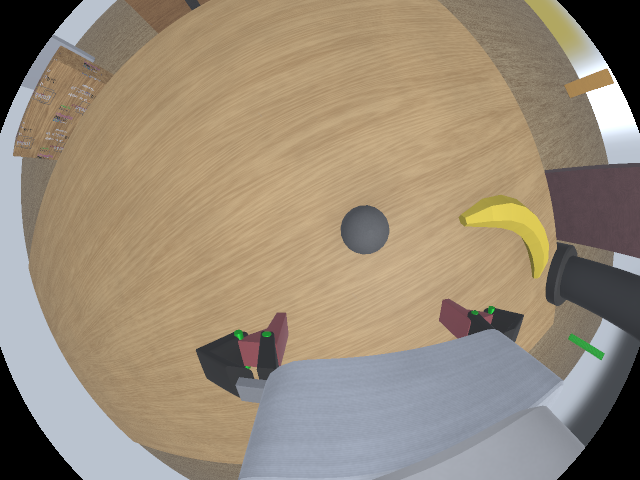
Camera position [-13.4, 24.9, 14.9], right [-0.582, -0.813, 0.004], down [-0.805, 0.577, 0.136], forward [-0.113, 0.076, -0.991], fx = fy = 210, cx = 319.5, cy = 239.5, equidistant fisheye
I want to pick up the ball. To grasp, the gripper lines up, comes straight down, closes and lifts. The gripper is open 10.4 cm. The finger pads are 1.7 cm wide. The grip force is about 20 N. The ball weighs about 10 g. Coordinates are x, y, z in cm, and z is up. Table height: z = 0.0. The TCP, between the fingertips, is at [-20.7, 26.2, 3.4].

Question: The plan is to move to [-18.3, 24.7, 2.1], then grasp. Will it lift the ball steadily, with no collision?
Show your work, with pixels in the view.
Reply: Open fingertips: [284, 274] and [434, 266]
Their height above the table: 2.1 cm
Way in: clear.
Between the pads: nothing. They close 0.3 cm to the side of it.
Answer: No.
